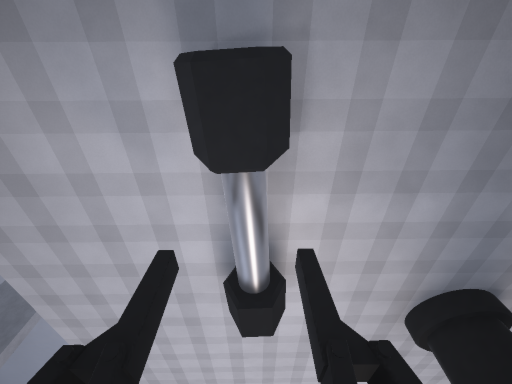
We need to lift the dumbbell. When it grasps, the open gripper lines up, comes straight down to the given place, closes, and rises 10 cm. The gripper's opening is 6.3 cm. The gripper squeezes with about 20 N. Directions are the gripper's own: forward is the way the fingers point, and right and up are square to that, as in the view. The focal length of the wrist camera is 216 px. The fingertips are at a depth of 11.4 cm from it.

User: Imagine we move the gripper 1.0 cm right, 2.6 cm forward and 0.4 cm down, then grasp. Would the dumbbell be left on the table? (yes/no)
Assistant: no

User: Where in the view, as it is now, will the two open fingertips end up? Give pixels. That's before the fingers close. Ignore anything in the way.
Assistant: [205, 231] and [304, 230]

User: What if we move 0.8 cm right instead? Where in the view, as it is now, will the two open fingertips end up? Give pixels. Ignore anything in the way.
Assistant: [191, 259] and [310, 258]
